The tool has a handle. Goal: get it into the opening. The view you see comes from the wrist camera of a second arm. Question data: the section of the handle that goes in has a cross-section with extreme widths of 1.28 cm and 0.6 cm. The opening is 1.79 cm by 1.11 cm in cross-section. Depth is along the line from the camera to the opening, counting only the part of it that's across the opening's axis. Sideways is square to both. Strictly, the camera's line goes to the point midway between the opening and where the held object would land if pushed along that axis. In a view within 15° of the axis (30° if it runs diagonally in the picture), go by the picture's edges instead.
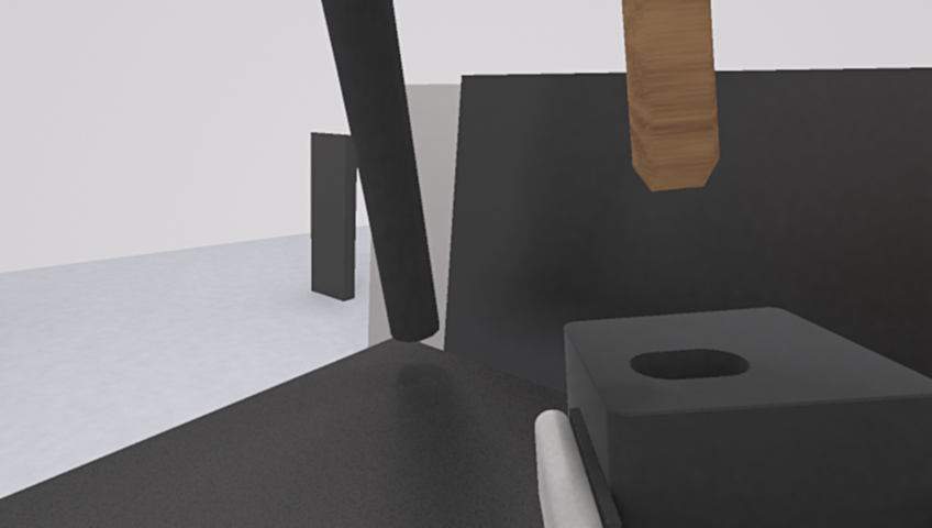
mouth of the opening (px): (687, 363)
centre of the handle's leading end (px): (677, 188)
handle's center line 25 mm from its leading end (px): (666, 21)
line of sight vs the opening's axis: 68°
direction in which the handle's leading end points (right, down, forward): [0.10, 0.99, 0.08]
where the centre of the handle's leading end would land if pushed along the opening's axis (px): (678, 355)
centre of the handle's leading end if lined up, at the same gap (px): (687, 189)
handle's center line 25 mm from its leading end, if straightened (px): (676, 14)
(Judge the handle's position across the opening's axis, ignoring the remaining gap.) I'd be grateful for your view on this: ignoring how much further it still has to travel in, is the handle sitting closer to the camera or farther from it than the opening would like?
farther
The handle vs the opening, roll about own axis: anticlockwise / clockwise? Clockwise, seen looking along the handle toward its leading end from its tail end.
anticlockwise
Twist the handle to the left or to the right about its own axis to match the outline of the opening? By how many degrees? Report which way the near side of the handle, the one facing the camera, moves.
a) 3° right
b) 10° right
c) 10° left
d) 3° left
d
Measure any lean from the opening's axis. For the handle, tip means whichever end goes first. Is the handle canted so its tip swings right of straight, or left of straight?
Right
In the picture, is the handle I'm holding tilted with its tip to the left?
No
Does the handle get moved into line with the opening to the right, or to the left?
right
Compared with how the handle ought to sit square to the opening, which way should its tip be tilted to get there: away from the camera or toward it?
Away from the camera
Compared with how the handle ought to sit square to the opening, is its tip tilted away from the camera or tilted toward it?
Toward it
